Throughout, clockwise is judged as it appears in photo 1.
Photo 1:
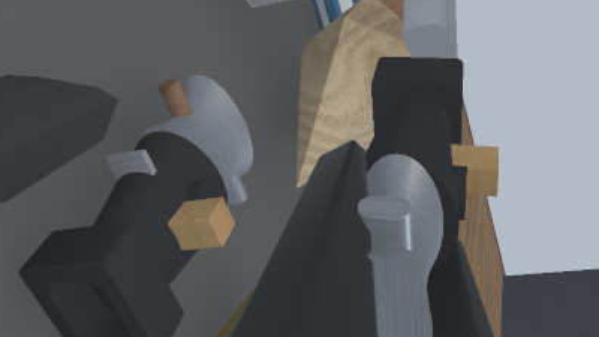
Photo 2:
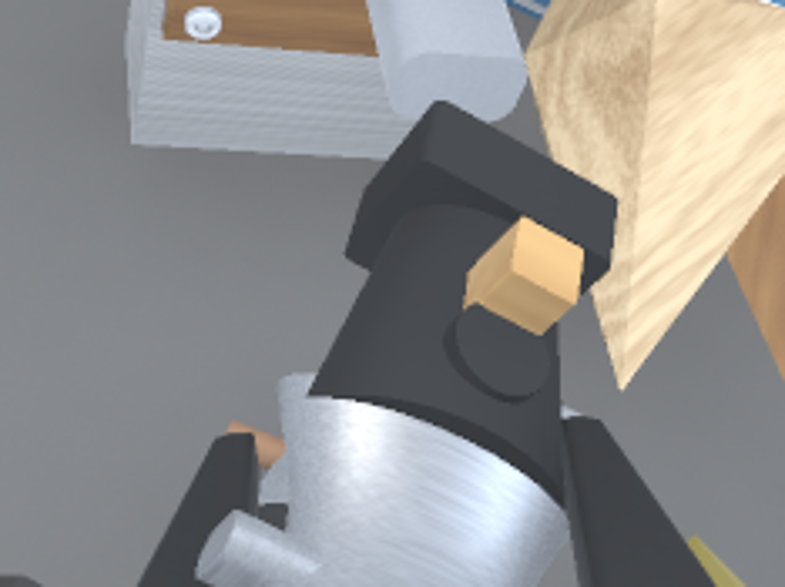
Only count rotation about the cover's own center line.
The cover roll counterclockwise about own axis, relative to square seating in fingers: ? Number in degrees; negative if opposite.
-31
